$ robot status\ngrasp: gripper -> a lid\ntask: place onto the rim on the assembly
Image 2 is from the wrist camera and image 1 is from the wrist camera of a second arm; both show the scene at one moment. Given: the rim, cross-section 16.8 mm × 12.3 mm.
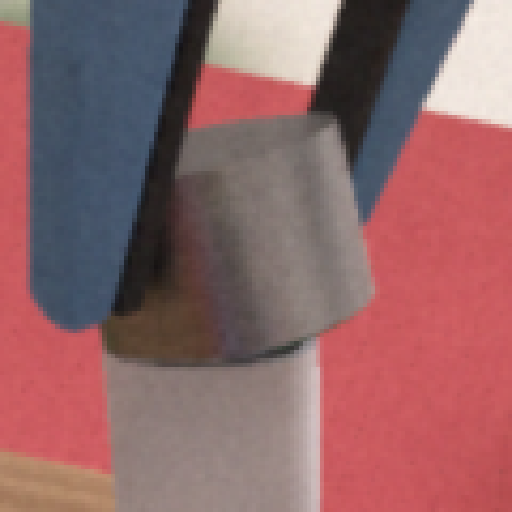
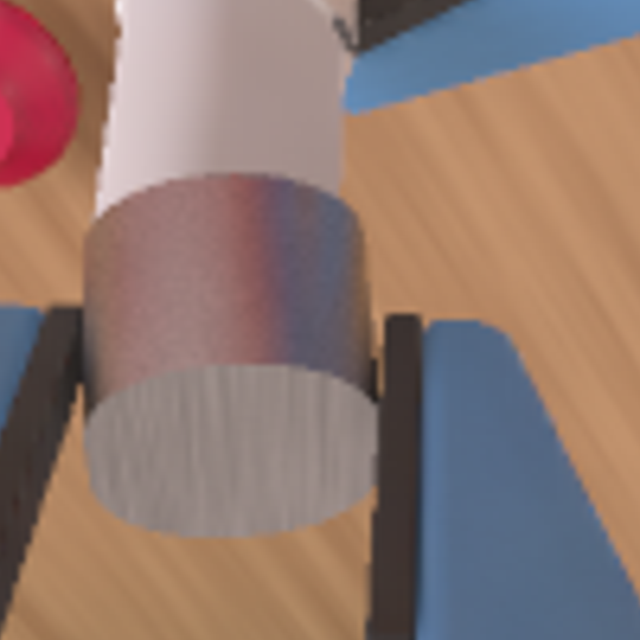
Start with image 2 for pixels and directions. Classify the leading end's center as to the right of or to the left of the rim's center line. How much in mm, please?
Right, 0.7 mm
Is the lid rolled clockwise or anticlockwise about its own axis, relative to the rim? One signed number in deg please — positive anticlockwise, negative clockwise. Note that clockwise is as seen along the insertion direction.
-39.2
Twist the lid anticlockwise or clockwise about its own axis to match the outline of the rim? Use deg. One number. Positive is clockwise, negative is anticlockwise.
-39.2
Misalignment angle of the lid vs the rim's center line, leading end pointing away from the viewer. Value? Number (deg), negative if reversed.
-11.7
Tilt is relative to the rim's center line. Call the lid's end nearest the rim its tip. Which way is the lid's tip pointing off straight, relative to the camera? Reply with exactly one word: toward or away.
toward
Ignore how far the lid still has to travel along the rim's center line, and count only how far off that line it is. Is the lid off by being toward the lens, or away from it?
Toward the lens, 4.2 mm.
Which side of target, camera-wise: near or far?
Near.
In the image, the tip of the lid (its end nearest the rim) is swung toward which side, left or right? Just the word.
left
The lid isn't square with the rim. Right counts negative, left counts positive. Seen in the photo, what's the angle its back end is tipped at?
-6.3°
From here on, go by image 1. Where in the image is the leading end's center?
(239, 320)
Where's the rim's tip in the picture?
(210, 337)
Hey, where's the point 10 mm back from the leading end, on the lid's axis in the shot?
(204, 188)
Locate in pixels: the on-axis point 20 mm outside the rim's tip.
(197, 70)
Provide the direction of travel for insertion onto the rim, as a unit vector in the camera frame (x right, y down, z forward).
[0.00, 0.87, 0.50]
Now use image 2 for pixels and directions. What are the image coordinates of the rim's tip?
(213, 286)
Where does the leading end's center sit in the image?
(226, 270)
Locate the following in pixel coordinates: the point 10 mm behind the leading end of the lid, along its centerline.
(232, 413)
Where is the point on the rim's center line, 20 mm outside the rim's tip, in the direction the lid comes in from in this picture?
(190, 538)
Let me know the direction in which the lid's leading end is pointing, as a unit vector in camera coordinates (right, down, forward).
[-0.08, -0.83, 0.56]
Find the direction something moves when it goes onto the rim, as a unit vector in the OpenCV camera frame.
[0.01, -0.69, 0.72]
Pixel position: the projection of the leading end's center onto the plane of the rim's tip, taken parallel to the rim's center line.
(228, 240)
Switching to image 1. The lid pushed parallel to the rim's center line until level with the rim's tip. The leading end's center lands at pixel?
(240, 353)
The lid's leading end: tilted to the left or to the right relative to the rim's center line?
Right
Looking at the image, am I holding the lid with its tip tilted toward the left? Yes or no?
No
